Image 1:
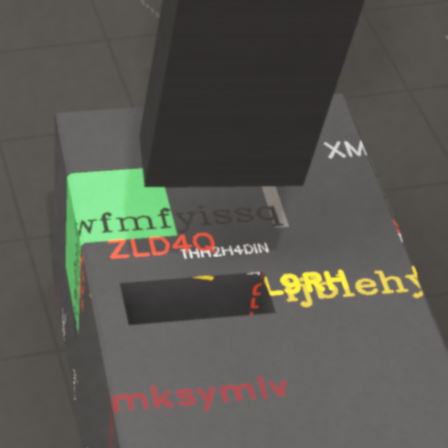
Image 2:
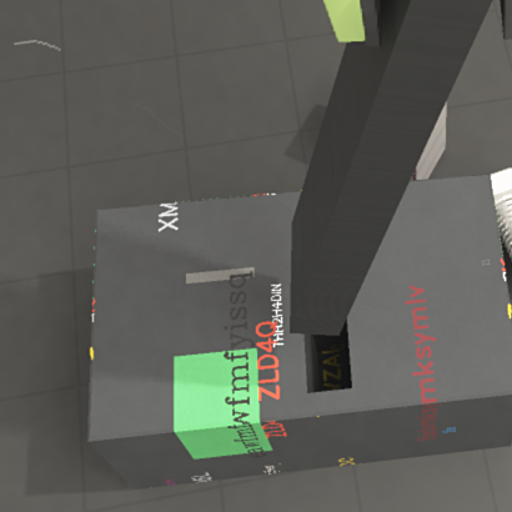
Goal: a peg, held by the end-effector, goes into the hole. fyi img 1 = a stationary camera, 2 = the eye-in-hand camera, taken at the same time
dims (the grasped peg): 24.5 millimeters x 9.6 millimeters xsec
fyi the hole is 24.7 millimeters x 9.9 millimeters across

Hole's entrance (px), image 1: (197, 297)
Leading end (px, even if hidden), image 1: (219, 165)
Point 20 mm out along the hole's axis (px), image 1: (206, 209)
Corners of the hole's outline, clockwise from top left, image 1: (119, 283), (263, 271), (276, 312), (128, 325)
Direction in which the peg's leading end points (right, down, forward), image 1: [-0.07, 0.52, 0.85]
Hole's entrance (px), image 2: (326, 338)
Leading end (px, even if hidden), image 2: (313, 280)
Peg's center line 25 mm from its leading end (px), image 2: (335, 222)
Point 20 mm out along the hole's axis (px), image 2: (318, 303)
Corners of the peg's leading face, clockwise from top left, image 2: (296, 231), (331, 233), (331, 332), (295, 330)
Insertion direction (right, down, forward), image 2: [-0.05, 0.47, 0.88]
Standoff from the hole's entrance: 28.9 mm
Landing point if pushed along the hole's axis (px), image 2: (325, 332)
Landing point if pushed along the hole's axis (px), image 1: (205, 296)

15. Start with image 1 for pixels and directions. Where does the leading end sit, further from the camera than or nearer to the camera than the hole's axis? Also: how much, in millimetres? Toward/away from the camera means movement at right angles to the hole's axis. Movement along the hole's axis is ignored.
Further, 0.4 mm

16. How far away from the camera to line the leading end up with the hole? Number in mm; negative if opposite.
-0.4

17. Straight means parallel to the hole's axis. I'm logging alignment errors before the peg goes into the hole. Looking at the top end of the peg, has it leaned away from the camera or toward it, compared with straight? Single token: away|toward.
toward

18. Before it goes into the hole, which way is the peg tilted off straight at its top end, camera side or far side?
Camera side

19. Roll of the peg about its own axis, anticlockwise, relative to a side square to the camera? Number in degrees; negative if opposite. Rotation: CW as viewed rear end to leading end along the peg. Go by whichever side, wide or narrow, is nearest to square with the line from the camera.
17

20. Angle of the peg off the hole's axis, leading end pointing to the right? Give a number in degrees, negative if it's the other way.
-5

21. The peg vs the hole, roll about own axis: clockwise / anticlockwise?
Clockwise

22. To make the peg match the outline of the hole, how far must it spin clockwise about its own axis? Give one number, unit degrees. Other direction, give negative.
-4
